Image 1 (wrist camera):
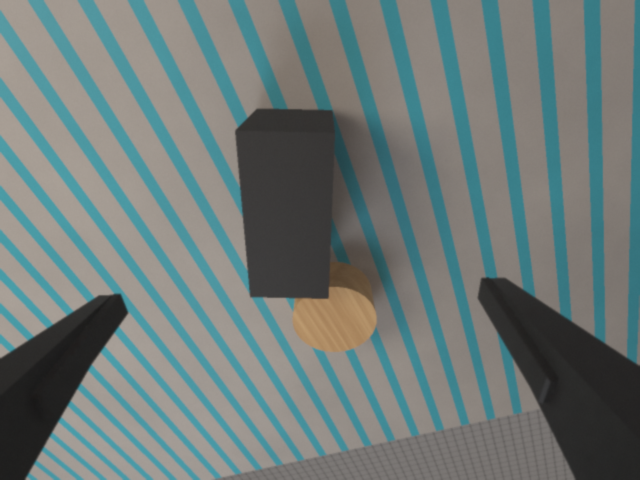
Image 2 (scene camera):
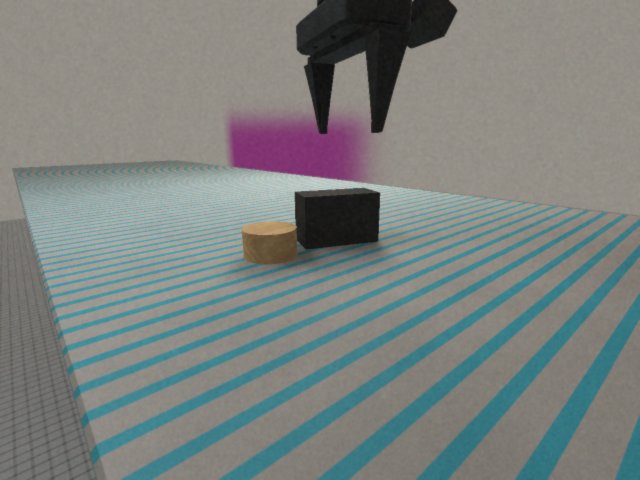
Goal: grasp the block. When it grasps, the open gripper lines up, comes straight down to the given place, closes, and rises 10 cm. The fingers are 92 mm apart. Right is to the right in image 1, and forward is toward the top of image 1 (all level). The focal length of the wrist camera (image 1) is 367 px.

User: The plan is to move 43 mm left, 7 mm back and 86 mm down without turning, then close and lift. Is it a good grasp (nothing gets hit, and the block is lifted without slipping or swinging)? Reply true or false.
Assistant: false

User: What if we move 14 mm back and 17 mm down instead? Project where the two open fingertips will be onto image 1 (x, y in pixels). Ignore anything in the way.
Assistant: (161, 305) and (449, 293)

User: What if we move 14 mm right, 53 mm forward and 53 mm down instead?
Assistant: (206, 69) and (496, 49)
